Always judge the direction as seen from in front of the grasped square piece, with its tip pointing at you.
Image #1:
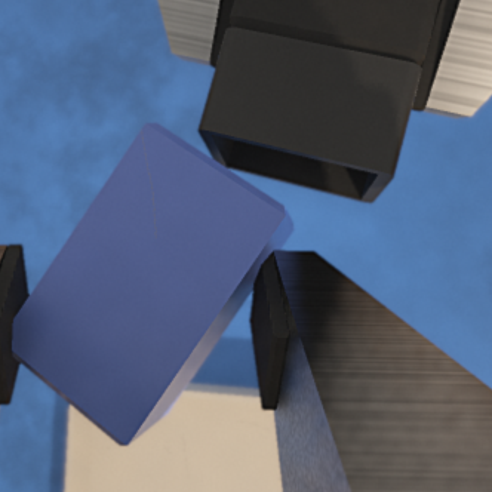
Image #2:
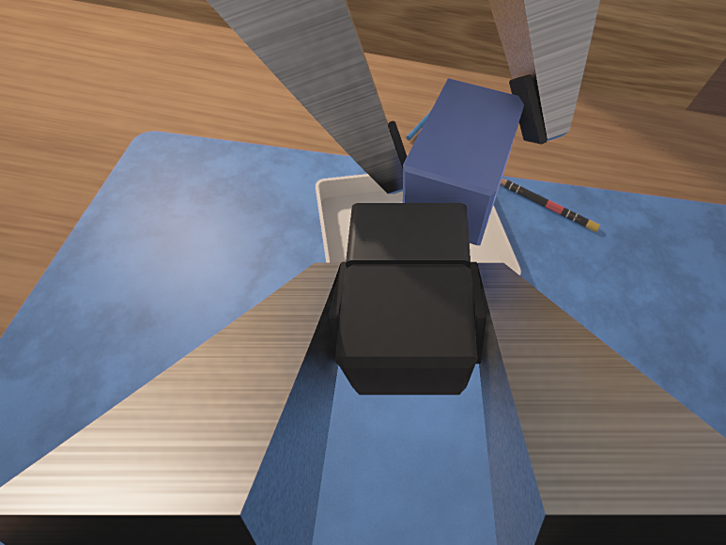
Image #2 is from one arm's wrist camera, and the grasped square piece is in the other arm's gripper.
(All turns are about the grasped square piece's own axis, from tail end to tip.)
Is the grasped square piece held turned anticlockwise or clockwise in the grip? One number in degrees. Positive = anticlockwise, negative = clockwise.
-17.0

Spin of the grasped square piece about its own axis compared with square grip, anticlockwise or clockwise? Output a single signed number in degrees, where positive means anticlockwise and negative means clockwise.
-17.0
